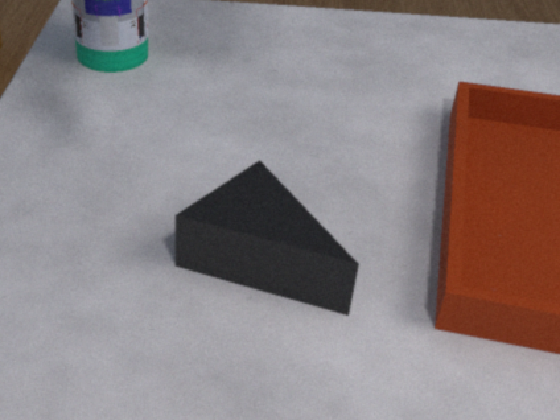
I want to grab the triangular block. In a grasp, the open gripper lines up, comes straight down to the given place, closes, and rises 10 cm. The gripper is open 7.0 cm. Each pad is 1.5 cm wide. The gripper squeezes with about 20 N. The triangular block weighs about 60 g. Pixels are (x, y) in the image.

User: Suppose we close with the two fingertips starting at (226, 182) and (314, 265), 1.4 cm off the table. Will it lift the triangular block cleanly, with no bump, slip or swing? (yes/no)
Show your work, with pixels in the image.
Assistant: Way in: a finger hits the triangular block at (305, 243).
Answer: no
